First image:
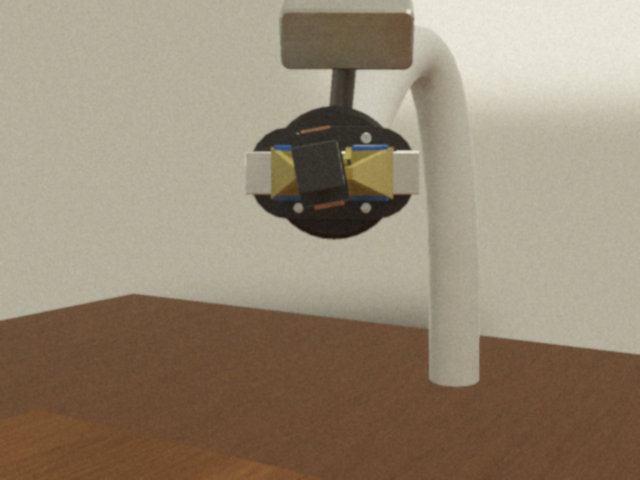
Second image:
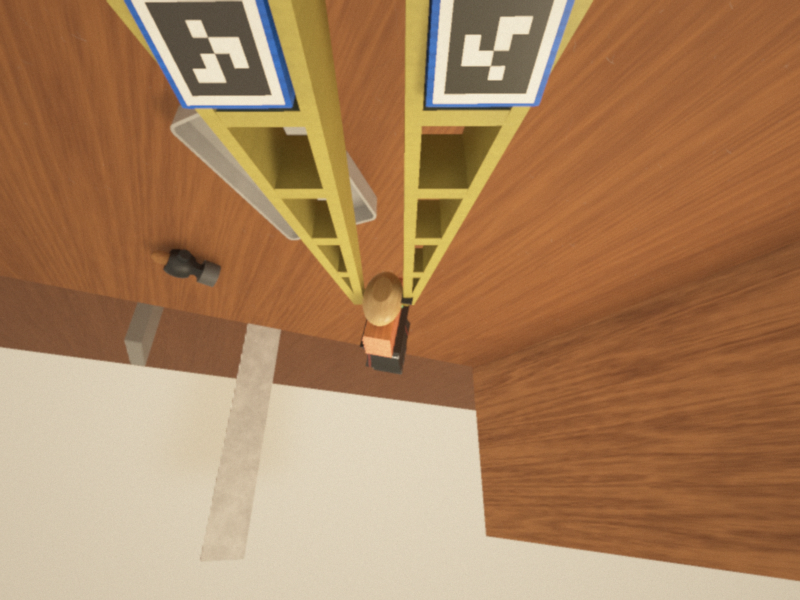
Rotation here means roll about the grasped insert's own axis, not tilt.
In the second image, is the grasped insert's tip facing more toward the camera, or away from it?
Away
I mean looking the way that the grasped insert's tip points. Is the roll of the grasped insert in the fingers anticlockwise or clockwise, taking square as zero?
Clockwise
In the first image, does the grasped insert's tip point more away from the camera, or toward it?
Toward
